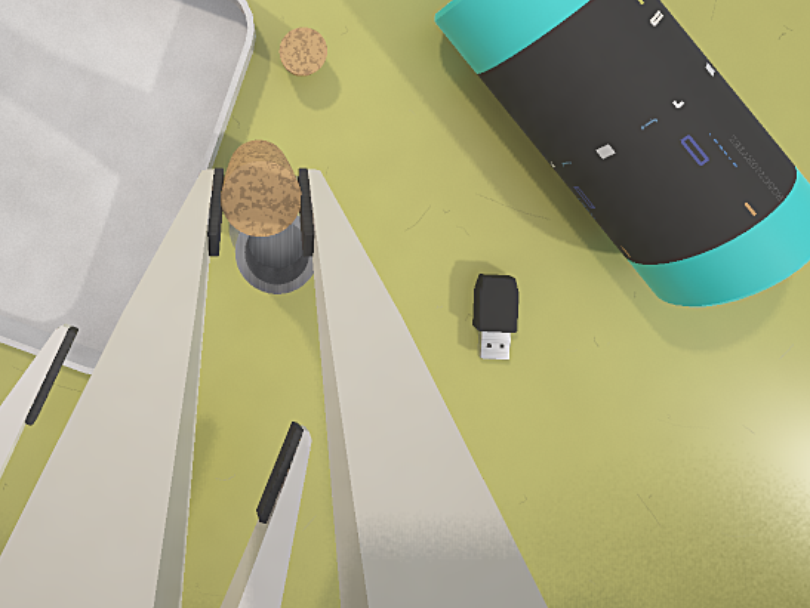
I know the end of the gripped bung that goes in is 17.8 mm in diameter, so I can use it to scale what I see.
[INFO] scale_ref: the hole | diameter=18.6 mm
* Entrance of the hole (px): [277, 252]
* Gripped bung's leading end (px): [258, 168]
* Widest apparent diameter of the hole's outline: 65 px
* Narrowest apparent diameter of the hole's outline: 64 px
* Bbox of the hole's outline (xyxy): [244, 220, 309, 284]
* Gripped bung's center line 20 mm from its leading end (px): [260, 193]
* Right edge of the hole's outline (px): [309, 252]
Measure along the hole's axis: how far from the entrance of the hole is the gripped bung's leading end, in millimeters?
Hard to tell from nearly end-on: probably 7 to 27 mm. A look from the side would help.
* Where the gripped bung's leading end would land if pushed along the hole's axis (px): [259, 166]
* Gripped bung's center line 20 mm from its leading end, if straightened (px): [255, 171]
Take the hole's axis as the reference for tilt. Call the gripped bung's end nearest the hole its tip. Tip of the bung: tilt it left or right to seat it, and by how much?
Right by 3°
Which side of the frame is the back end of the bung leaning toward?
Right
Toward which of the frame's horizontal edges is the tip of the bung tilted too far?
Toward the top edge
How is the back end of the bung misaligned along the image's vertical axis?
Tilted down
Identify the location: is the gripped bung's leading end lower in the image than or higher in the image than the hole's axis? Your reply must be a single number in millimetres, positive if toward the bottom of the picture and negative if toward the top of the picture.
-24.8
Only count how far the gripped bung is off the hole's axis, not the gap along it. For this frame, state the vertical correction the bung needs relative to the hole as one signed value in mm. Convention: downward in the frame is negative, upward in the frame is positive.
-24.8 mm
